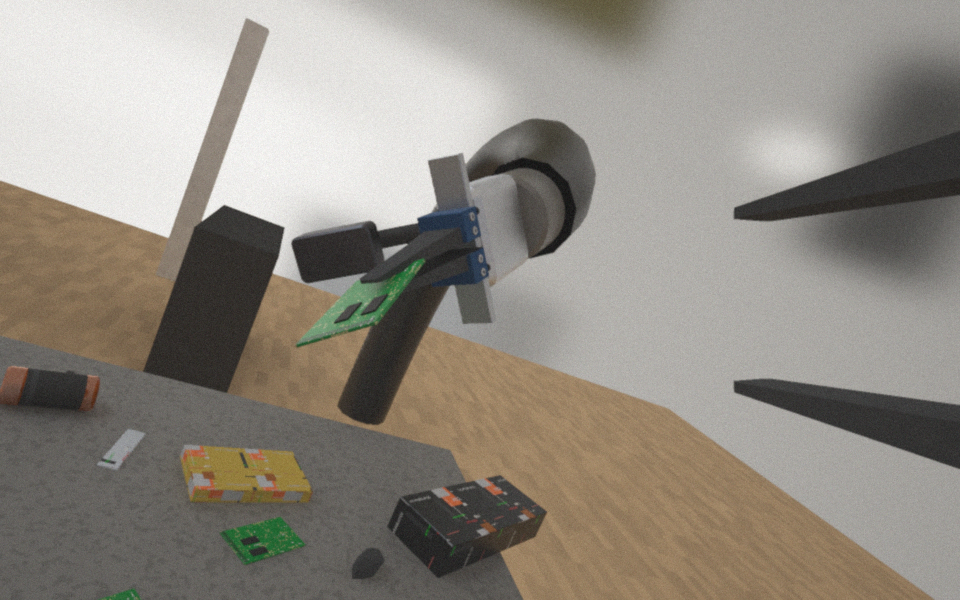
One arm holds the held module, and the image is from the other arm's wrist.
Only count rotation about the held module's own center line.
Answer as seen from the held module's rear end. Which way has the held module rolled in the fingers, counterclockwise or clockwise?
clockwise
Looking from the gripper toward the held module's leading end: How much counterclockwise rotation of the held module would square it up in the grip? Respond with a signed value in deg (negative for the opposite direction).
10
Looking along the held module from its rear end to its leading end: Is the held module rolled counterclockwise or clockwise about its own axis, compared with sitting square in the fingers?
clockwise
